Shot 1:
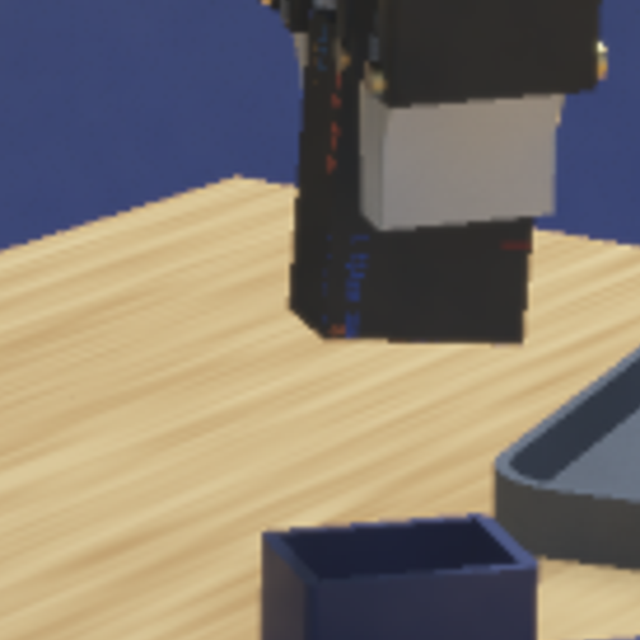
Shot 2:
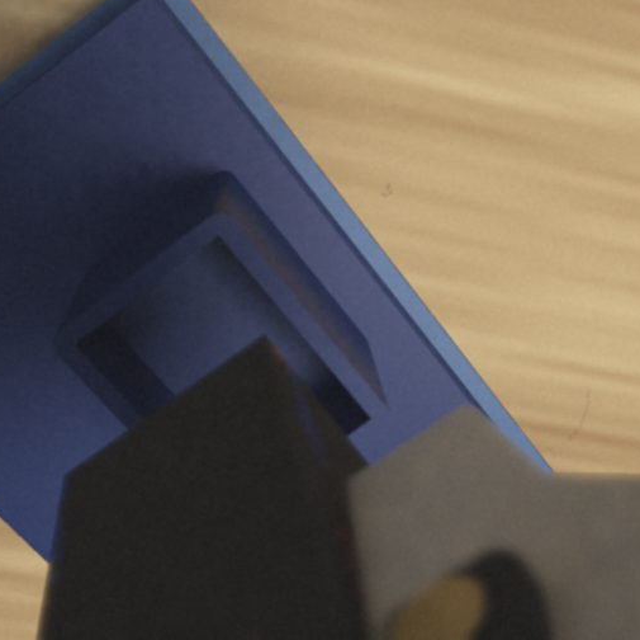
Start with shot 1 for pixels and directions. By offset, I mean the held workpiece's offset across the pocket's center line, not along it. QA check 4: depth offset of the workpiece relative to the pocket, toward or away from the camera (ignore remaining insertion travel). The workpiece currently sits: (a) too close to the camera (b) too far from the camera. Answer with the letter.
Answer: b
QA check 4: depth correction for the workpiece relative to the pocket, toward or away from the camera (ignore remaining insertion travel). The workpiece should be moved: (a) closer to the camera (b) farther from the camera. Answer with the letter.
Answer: a
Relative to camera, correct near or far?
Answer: Near
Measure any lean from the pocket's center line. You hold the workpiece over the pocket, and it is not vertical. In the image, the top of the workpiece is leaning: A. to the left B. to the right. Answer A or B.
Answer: B
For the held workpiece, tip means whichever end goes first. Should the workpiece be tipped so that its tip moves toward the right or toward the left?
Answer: Its tip should move toward the right.
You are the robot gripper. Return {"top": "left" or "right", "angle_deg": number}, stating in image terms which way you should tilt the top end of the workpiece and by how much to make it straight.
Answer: {"top": "left", "angle_deg": 3}
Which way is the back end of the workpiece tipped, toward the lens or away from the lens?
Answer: Away from the lens
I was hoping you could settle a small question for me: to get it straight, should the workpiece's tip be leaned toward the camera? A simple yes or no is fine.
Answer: No
